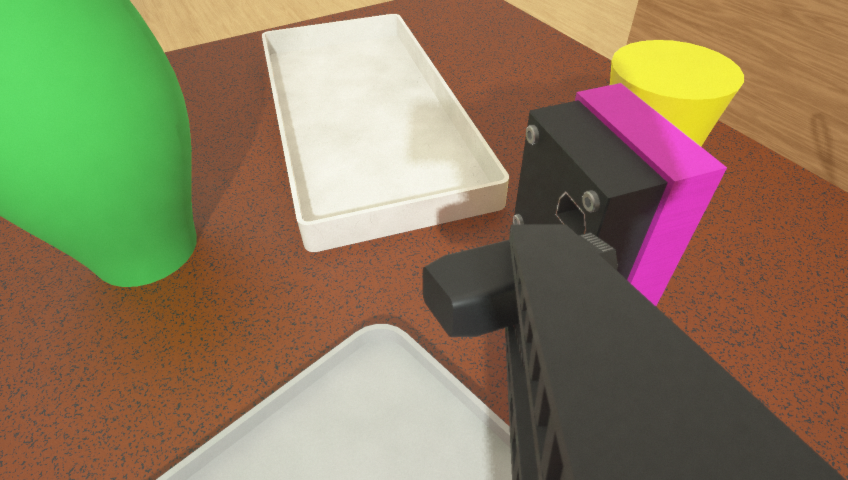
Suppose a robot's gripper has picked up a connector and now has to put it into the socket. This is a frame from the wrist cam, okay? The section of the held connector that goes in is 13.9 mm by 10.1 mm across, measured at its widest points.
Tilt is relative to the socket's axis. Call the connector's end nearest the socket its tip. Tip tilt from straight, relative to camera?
8° away from the camera.
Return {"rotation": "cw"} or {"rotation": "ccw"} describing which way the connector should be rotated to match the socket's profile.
{"rotation": "cw"}
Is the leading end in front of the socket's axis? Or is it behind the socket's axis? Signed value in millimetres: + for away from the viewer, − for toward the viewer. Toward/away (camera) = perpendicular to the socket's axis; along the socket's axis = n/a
-12.5
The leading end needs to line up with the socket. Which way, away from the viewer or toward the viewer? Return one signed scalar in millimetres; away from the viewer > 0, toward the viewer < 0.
+12.5
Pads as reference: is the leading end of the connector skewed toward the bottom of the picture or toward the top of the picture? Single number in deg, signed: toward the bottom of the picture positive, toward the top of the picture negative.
0
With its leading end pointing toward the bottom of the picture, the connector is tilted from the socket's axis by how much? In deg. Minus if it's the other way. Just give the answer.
+1
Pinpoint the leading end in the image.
x=600, y=256
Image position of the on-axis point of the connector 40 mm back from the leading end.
x=472, y=291
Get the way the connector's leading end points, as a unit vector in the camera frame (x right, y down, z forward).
[0.91, -0.21, 0.35]
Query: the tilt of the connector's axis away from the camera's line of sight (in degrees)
51°
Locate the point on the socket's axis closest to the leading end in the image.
x=565, y=218
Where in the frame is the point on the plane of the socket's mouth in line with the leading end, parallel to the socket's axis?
x=606, y=254
